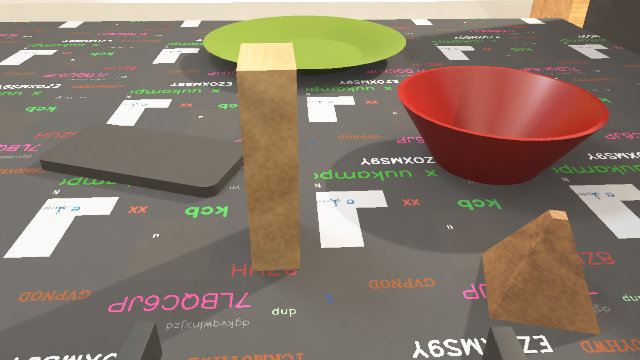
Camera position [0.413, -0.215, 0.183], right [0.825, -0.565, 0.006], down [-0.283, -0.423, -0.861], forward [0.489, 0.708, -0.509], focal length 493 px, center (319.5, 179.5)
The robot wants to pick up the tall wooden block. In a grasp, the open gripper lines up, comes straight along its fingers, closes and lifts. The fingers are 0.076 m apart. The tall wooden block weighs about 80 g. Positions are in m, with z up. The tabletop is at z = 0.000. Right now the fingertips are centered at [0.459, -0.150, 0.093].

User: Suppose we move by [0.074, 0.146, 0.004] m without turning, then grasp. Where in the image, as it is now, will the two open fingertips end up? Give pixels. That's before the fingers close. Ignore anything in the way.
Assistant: [205, 82] and [353, 84]

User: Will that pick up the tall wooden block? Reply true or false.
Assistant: true
